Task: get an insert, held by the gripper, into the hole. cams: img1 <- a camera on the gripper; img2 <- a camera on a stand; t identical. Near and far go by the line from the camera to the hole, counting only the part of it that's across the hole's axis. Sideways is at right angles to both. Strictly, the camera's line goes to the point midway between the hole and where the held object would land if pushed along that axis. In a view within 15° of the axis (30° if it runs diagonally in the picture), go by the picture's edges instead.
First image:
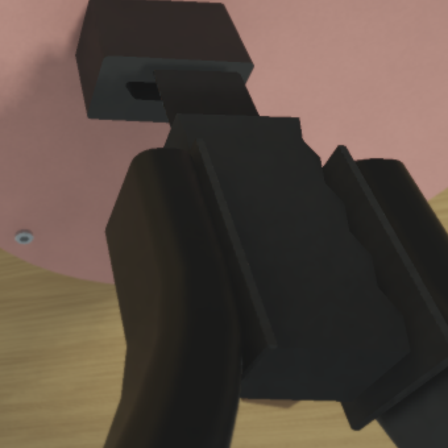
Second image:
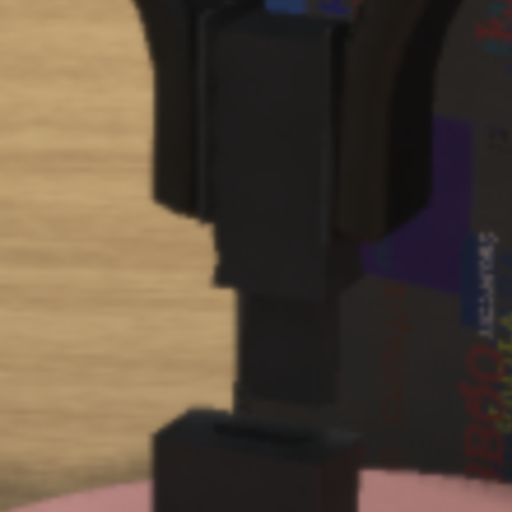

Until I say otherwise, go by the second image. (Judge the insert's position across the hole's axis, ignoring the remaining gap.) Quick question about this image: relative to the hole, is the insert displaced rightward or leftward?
It's displaced rightward.
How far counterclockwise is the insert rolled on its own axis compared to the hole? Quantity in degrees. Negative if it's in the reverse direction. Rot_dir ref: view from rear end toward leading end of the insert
1
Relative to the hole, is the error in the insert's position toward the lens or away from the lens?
Away from the lens
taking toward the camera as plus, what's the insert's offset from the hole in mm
-4.3 mm
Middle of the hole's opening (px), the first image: (167,92)
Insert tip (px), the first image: (193,77)
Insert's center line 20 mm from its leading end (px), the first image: (231,177)
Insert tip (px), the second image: (286,399)
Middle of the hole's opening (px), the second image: (256,435)
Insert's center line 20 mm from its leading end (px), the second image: (288,241)
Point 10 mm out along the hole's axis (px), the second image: (257,356)
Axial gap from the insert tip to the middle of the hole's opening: 3.1 mm
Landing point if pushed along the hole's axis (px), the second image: (286,423)
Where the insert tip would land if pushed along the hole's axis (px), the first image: (188,64)
